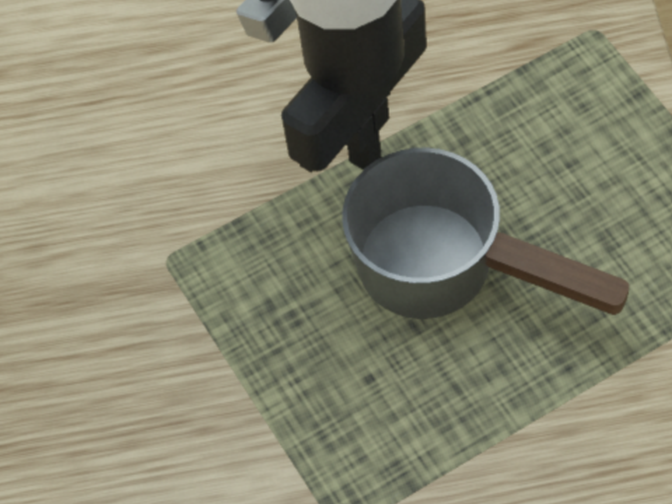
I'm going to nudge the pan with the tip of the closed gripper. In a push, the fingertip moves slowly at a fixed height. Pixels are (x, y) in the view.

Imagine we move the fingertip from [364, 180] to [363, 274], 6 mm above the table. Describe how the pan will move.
It slides, and turns counterclockwise by about 45° (seen from above).
